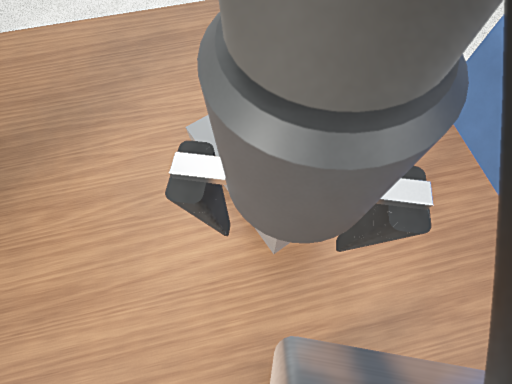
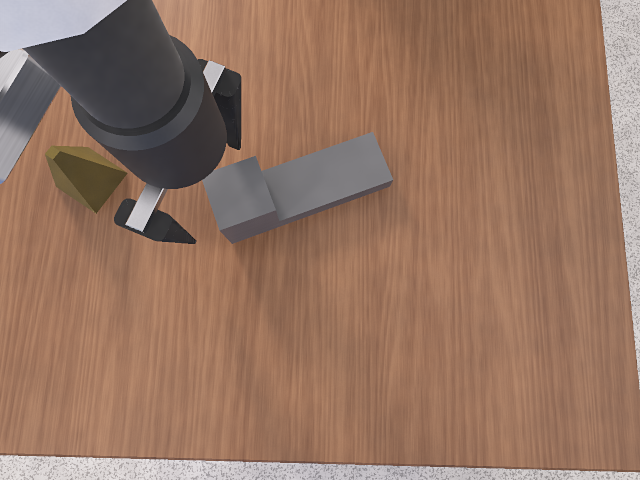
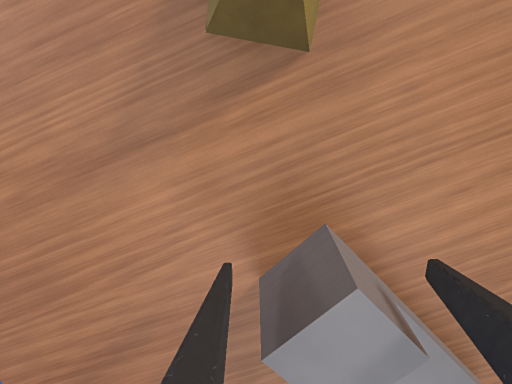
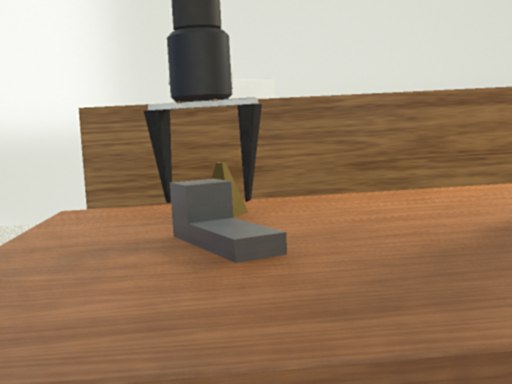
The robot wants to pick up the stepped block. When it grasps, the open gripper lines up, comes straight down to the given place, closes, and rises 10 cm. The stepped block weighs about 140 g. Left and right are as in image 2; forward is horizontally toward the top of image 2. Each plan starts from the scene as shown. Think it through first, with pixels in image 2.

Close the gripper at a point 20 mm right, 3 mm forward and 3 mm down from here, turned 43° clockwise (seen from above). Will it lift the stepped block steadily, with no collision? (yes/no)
Open fingertips: [193, 209] and [286, 170]
Their height above the table: 26 mm
Way in: clear.
The fingers overlap it by 24 mm from their tips.
Width at the pads: 41 mm
Once gripped, the pads press on it head-on.
Weight: about 140 g
Center of mass: [281, 191], 33 mm horizontally from the middle of where it's gripped
The pads can hold that.
Answer: yes

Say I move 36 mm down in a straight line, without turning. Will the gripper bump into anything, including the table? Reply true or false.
Path of the gripper's tip: [213, 192] to [222, 205]
Height above the table: 28 mm to -7 mm
After 30 mm, a finger hits the table at [245, 162].
Answer: true

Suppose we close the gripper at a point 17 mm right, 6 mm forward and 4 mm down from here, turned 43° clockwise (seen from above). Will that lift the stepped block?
Open fingertips: [190, 205] and [283, 166]
Their height above the table: 25 mm
Way in: clear.
The fingers overlap it by 25 mm from their tips.
Width at the pads: 41 mm
Once gripped, the pads press on it head-on.
Weight: about 140 g
Center of mass: [281, 191], 32 mm horizontally from the middle of where it's gripped
The pads can hold that.
Answer: Yes.

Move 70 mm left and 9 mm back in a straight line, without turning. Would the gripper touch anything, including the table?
Path of the gripper's tip: [213, 192] to [117, 204]
Height above the table: 28 mm to 28 mm
Nothing is in the way.
Answer: No

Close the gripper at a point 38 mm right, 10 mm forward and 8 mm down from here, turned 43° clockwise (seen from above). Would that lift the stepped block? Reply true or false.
Open fingertips: [219, 202] and [310, 164]
Their height above the table: 20 mm
Way in: a finger hits the stepped block at [208, 186].
Answer: false
